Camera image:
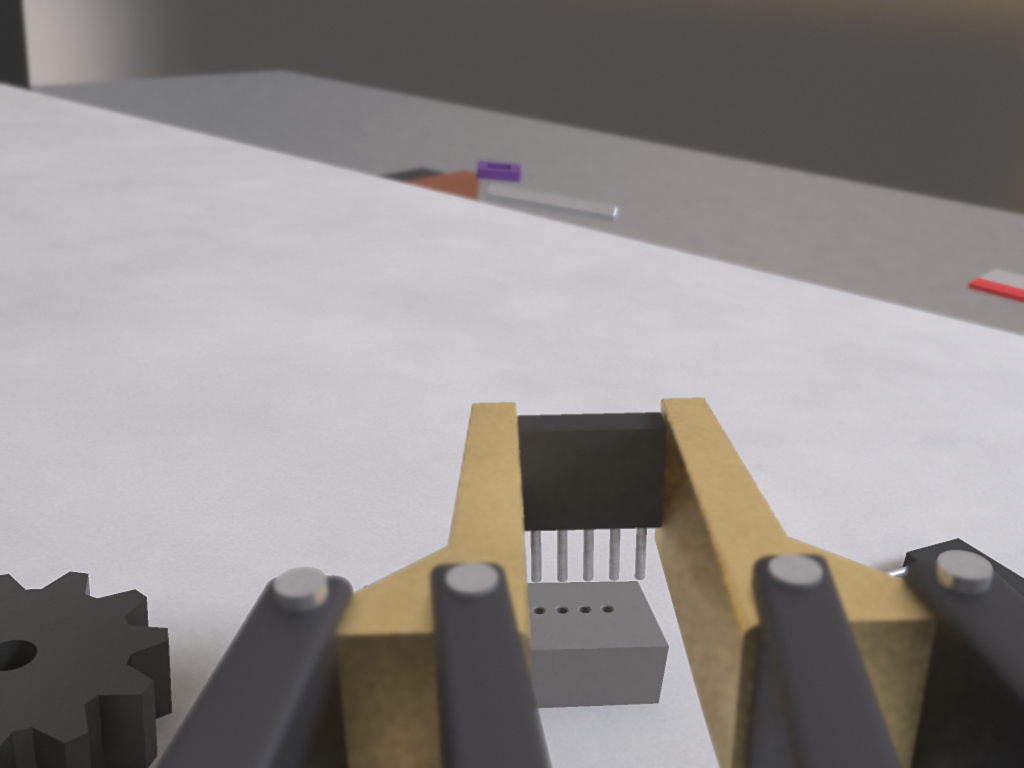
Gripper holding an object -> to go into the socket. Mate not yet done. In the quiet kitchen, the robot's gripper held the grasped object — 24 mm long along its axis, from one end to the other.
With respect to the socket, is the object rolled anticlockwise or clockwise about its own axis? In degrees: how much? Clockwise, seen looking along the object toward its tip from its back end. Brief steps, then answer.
Across its tip, its midline runs from [531, 579] to [644, 577]
Matched to the socket, that would run from [532, 584] to [642, 572]
So it's rolled about 8° clockwise
=> clockwise, 8°
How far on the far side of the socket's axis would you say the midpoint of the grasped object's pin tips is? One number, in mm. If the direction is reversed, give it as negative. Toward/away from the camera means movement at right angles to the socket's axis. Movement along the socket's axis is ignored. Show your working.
Tip at [588, 578], socket at [561, 609]
Gap along the axis ≈ 12.8 mm
Pushed straight in, it lands at [577, 655]
Its miss has a component of 43.0 px nearer to the camera
Scale that way ≈ 4.15 px/mm
Offset = 43.0 / 4.15 = 10.4 mm
=> -10.4
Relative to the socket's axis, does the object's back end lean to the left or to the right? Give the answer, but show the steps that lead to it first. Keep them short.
Tip at [588, 578]
20 mm back along its center line: [590, 446]
If it were straight, that would be at [606, 446]
The difference has a component of 16.4 px to the left
At about 7.88 px/mm, that's 16.4 / 7.88 = 2.1 mm
Its back end leans asin(2.1 / 20) = 6° that way, so its tip points to the right
=> left
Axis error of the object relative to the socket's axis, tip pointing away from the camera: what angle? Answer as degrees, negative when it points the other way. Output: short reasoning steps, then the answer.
If it were straight, the object would be seen about 57° from end-on
It's seen about 56° from end-on
Its back end leans 57 - 56 = 1° nearer to the camera, so its tip points further from the camera
=> 1
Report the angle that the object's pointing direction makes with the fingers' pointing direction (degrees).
90°
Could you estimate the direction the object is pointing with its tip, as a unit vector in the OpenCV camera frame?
[0.02, 0.92, 0.40]
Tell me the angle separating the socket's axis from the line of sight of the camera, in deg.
55°
